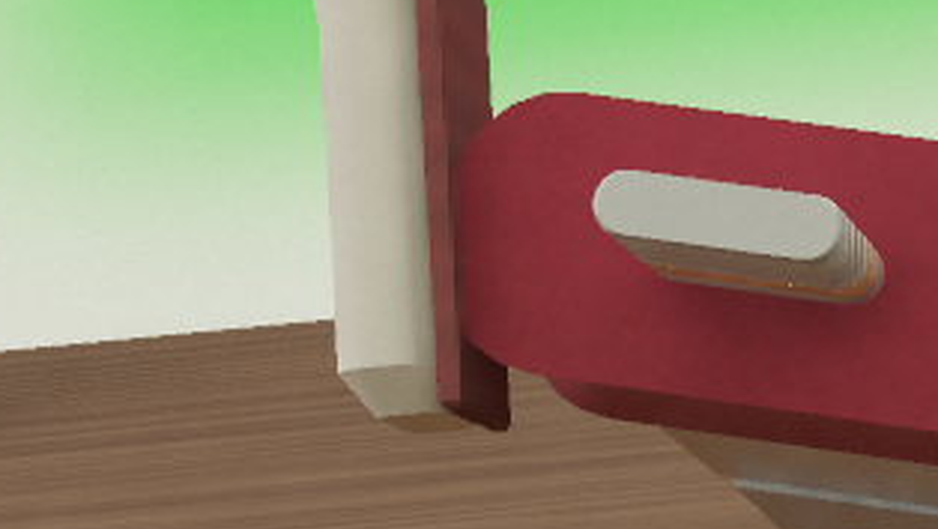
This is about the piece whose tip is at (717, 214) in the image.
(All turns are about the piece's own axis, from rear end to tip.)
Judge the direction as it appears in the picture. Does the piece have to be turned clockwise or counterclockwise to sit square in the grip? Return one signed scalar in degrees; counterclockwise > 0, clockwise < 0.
12.7

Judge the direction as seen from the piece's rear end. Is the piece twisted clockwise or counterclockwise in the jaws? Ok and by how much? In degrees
12.7° counterclockwise

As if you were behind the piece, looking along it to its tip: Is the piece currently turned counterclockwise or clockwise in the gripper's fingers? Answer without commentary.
counterclockwise

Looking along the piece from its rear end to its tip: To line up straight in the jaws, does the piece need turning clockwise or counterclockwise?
clockwise
